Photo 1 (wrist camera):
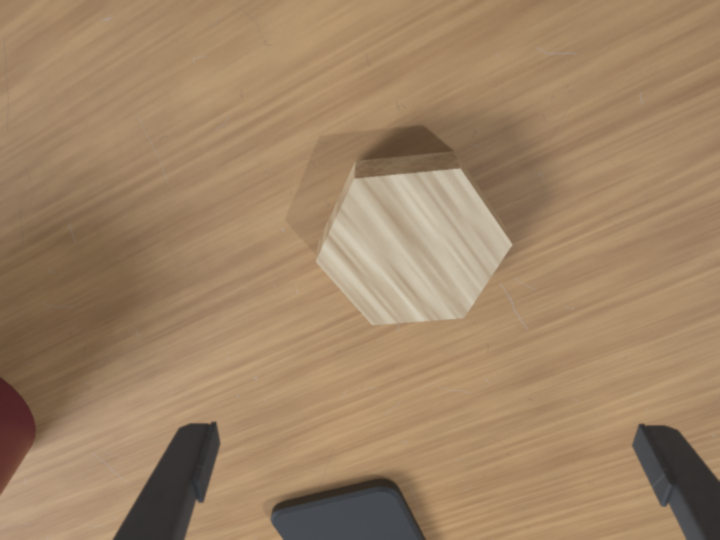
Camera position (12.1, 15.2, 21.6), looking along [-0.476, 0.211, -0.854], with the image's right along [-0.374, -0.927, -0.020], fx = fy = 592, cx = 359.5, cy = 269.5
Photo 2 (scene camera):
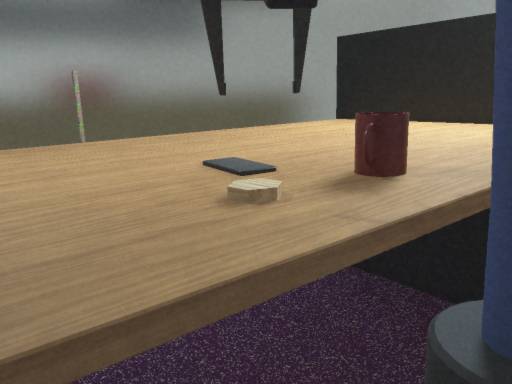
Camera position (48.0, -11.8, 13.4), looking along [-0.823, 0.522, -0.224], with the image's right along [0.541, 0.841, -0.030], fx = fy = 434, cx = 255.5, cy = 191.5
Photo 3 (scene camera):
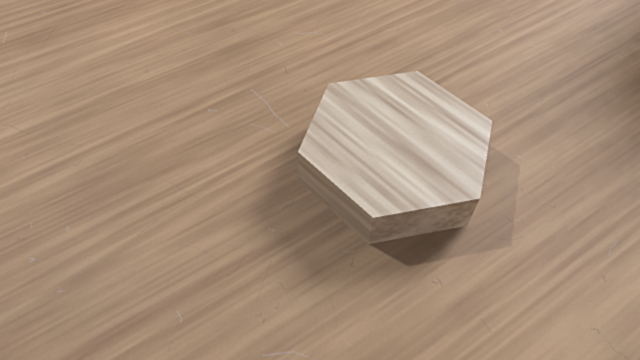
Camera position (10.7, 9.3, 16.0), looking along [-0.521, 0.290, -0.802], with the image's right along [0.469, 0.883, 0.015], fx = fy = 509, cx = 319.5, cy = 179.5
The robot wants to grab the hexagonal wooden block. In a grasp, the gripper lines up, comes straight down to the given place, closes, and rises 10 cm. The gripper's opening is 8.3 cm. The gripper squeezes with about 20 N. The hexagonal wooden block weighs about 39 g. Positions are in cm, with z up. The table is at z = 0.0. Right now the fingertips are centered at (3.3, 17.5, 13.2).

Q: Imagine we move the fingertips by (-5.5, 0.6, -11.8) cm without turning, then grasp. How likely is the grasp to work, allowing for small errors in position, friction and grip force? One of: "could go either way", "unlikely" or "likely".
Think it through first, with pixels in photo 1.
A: Open fingertips: (334, 311) and (533, 311)
Their height above the table: 1.4 cm
Way in: clear.
The fingers overlap it by 0.4 cm from their tips.
They meet a corner or a slope.
That's too steep for friction to hold.
Answer: unlikely
